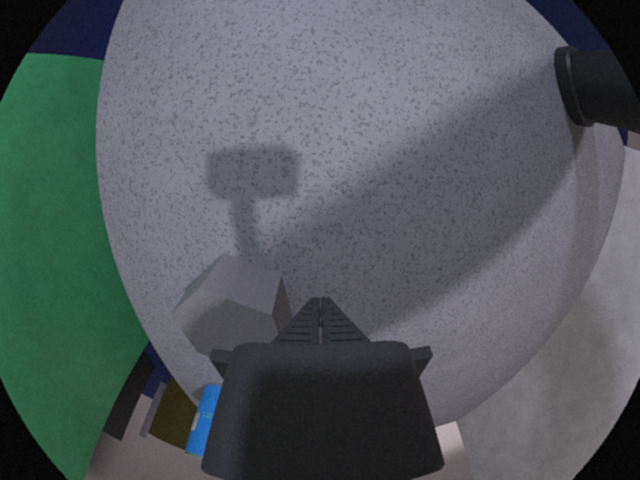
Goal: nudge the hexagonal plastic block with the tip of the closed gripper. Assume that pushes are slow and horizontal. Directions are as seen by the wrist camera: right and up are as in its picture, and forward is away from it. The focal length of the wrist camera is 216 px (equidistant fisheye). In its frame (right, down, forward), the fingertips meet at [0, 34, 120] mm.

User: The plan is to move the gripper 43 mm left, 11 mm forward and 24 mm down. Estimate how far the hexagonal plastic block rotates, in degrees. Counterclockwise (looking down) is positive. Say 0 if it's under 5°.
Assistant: 0

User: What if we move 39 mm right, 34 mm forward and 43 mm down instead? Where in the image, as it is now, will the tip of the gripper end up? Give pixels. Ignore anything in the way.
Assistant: [370, 338]
